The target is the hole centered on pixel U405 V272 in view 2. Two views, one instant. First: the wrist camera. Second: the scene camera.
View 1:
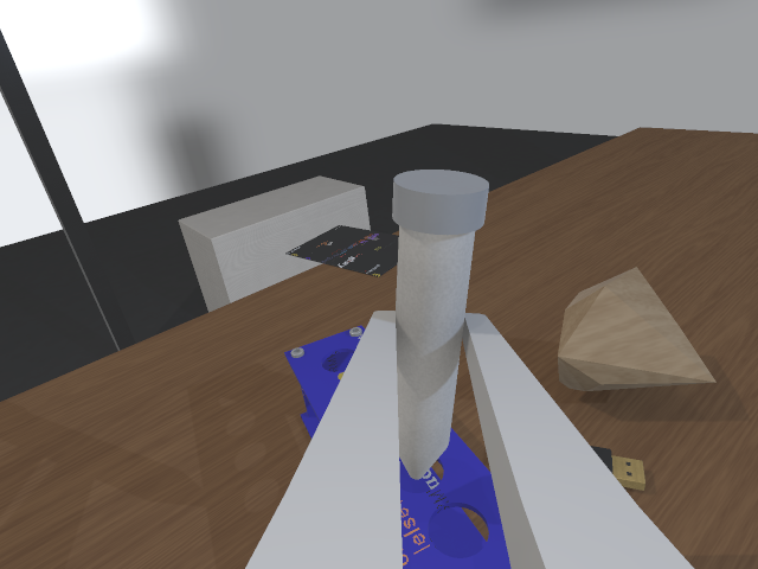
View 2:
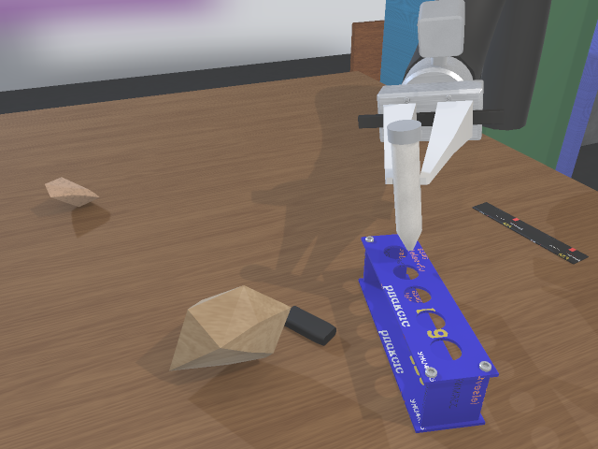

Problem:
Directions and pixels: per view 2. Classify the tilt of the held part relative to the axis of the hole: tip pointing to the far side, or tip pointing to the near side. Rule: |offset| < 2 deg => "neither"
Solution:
neither
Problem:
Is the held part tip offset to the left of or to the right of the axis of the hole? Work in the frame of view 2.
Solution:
Right
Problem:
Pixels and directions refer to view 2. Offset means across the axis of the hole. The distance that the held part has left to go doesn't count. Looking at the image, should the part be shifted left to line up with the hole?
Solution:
Yes
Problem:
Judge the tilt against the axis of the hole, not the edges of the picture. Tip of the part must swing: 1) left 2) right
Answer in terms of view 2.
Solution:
1
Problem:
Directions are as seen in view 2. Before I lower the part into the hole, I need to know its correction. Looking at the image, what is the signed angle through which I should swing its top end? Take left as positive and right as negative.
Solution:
-8°
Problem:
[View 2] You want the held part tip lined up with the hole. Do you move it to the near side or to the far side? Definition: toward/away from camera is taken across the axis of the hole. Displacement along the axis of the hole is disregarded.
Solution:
Near side
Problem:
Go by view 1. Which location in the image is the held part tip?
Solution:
(416, 473)
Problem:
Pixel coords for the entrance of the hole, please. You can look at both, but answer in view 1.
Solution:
(417, 470)
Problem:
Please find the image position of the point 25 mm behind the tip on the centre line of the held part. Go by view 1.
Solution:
(421, 412)
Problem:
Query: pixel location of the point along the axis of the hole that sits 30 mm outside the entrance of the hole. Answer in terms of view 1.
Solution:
(409, 404)
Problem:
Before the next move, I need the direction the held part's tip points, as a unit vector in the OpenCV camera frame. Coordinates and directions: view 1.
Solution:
[-0.02, 0.89, 0.46]
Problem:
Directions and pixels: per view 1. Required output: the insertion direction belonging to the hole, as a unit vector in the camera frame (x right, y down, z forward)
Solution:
[0.12, 0.88, 0.46]
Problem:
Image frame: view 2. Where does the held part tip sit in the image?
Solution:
(410, 249)
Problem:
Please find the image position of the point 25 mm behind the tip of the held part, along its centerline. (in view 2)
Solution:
(408, 218)
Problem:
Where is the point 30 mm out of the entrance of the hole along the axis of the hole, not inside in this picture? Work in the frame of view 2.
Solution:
(410, 236)
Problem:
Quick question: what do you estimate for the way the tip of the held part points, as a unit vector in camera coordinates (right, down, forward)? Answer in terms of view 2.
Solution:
[0.15, 0.86, 0.49]
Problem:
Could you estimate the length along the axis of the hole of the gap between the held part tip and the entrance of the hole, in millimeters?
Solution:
12.1 mm
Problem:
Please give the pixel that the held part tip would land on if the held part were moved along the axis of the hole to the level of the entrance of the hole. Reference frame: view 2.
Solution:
(408, 262)
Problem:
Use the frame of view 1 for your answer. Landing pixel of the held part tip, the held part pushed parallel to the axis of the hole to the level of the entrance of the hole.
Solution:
(419, 499)
